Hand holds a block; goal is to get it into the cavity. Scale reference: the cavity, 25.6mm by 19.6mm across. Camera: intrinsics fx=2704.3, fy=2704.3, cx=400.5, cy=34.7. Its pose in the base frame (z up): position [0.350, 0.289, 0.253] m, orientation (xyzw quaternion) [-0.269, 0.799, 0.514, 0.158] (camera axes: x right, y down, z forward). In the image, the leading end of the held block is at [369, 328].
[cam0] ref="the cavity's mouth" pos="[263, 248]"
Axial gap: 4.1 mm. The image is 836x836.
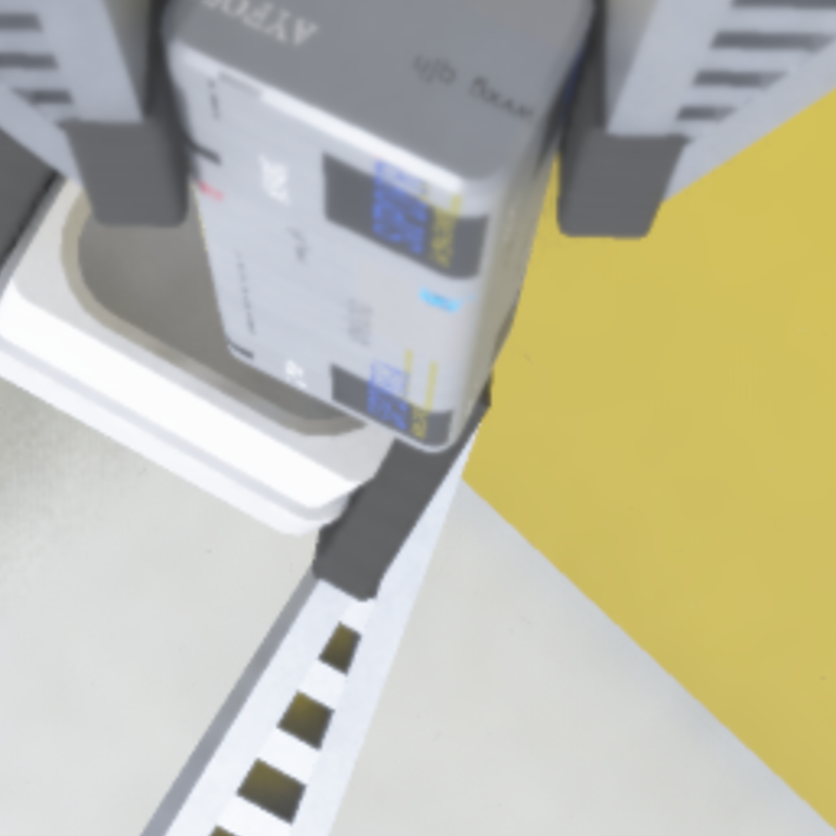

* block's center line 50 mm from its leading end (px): [374, 137]
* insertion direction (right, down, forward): [-0.23, 0.27, 0.94]
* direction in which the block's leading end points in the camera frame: [-0.02, 0.32, 0.95]
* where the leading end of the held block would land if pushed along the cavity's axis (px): [358, 337]
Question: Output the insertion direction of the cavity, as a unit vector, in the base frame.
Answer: [0.00, 1.00, -0.07]
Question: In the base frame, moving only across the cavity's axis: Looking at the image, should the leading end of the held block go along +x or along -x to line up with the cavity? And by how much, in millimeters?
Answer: +x, 9.8 mm
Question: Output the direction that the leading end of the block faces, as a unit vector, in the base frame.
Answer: [-0.20, 0.97, -0.15]
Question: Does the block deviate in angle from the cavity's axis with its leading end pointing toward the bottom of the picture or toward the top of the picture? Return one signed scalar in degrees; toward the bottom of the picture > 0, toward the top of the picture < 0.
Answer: 3
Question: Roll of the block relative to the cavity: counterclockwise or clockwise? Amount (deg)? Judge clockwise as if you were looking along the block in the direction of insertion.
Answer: counterclockwise, 1°
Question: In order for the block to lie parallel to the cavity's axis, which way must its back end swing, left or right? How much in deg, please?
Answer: right, 12°
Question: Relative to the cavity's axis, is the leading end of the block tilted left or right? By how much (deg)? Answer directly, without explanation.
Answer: right, 12°
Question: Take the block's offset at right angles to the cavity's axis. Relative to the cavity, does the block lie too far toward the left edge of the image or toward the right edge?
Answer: It lies too far toward the right edge.
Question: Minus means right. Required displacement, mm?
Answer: 7.4 mm
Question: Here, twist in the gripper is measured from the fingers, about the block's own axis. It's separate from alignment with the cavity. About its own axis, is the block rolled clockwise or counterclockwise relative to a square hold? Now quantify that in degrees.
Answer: clockwise, 25°
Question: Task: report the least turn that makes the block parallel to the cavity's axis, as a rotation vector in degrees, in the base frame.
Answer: [5, -1, -12]
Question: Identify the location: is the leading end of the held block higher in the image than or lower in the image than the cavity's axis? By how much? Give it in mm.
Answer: lower, 6.5 mm
